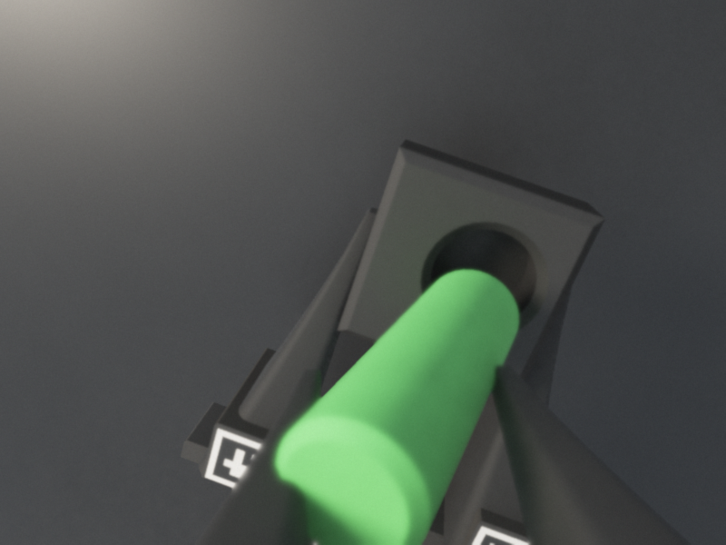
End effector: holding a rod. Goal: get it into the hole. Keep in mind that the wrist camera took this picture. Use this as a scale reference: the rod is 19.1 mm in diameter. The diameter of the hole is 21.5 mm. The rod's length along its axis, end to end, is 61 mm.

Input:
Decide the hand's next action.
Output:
Tilt the rod's back end 15° right and 4° away from the camera, pivoting on its leading end. Move the rod 2.9 mm right and 5.1 mm toward the camera. Then slide it straight in.
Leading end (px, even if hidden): [472, 312]
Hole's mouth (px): [483, 283]
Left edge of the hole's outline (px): [431, 289]
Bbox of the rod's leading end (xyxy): [435, 276, 510, 347]
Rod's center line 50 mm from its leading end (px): [380, 446]
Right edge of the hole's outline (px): [537, 276]
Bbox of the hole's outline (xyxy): [430, 231, 538, 331]
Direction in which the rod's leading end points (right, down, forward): [0.41, -0.29, 0.87]
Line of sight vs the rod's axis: 24°
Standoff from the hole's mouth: 2.5 mm
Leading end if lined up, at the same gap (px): [484, 287]
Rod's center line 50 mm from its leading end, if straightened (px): [486, 469]
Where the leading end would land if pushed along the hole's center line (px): [471, 307]
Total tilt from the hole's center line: 15°
